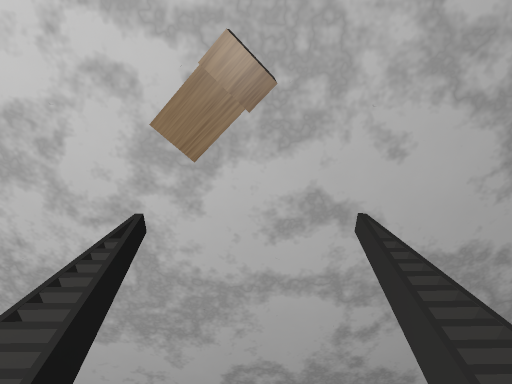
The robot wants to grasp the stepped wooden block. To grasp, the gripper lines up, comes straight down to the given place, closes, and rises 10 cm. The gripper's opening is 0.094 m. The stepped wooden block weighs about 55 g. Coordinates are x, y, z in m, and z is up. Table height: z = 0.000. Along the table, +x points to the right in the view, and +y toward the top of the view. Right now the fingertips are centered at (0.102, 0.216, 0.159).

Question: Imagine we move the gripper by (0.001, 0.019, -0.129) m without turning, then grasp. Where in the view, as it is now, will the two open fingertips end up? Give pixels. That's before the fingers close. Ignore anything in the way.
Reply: (192, 112) and (310, 113)

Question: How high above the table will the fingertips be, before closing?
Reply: 0.029 m

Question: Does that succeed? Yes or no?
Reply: No
